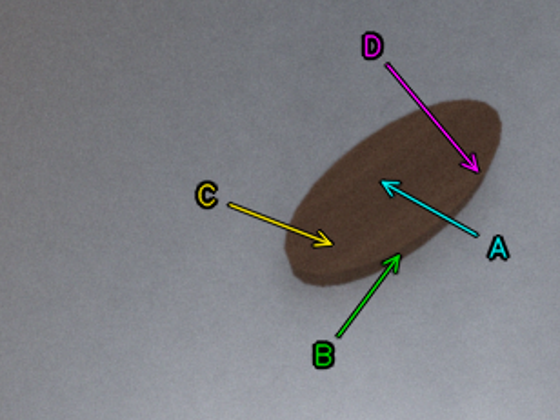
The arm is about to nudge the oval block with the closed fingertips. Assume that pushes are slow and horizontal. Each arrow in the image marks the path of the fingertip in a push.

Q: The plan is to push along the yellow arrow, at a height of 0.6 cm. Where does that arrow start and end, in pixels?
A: From [229, 204] to [330, 243]

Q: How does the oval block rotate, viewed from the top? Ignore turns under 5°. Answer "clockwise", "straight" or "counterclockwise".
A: counterclockwise
